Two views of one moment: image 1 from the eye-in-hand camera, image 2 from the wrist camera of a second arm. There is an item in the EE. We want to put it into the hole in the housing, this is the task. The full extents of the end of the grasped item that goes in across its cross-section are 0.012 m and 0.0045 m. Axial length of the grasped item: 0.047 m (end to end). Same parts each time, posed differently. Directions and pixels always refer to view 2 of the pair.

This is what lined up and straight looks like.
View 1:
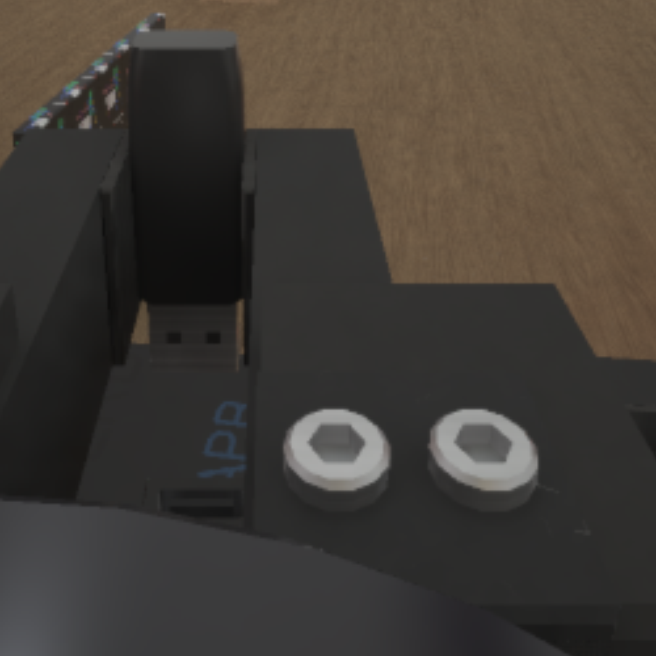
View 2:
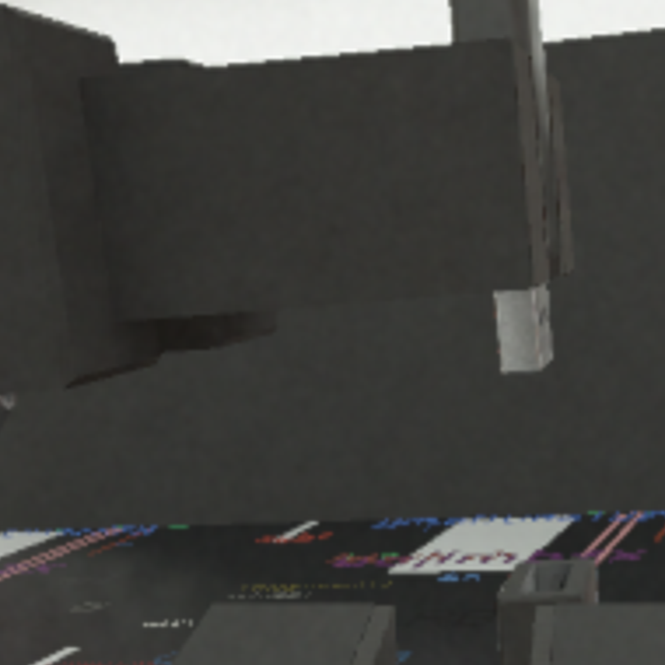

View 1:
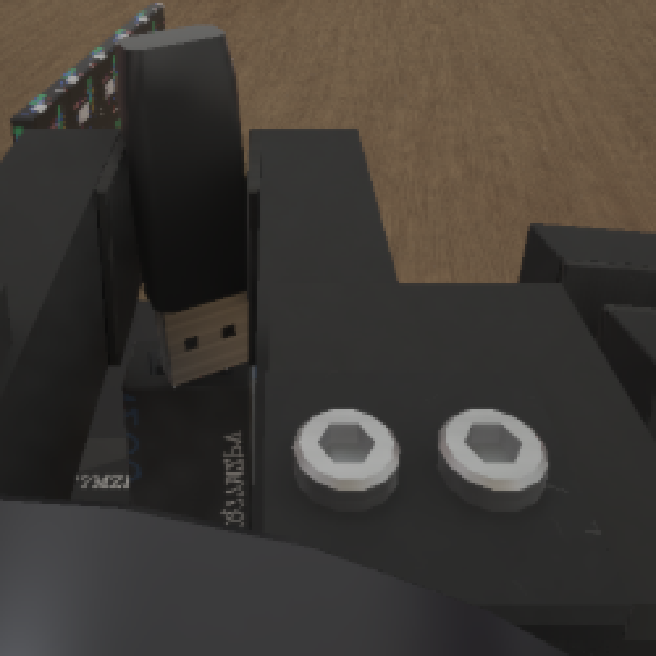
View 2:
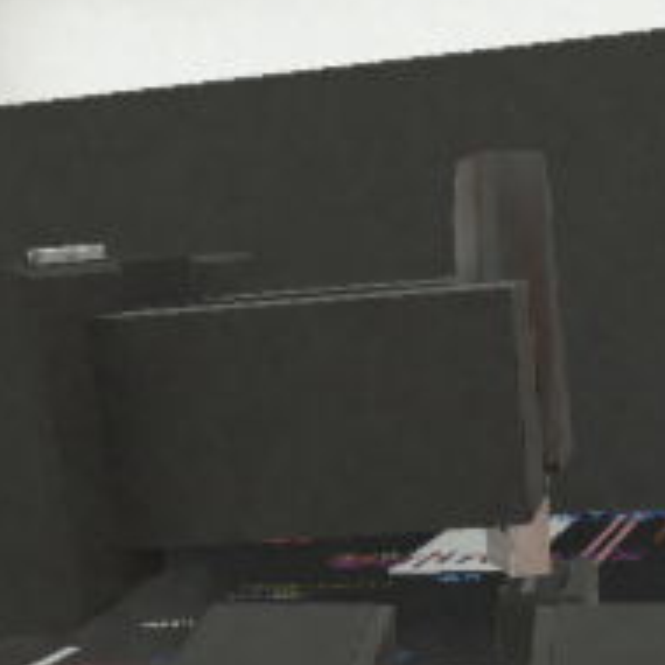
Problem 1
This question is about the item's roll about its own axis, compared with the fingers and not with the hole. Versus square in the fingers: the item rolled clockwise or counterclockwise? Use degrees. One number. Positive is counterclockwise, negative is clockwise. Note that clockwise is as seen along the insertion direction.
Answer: +24
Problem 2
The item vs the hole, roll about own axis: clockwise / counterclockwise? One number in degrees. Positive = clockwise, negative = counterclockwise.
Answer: -24
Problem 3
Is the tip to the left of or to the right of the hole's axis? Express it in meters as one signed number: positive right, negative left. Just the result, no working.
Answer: -0.0033
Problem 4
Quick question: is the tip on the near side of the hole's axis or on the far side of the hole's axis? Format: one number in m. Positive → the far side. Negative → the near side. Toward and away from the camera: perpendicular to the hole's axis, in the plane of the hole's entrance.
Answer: -0.0025
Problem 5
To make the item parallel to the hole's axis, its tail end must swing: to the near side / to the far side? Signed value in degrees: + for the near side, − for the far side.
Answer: +4
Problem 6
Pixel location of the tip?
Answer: (518, 569)
